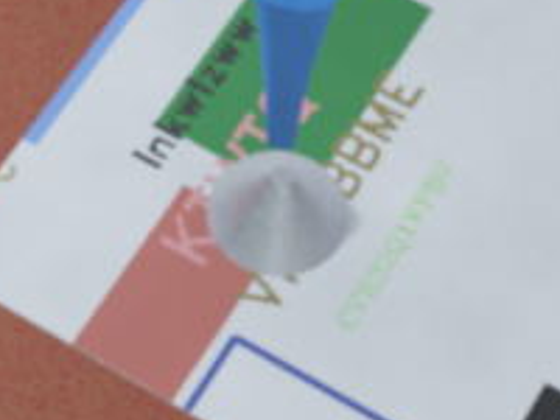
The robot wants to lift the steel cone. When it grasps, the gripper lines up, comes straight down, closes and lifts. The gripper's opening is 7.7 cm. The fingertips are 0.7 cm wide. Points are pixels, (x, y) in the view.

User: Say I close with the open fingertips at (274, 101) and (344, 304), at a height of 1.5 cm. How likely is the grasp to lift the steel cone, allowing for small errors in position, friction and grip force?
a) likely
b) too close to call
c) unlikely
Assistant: c
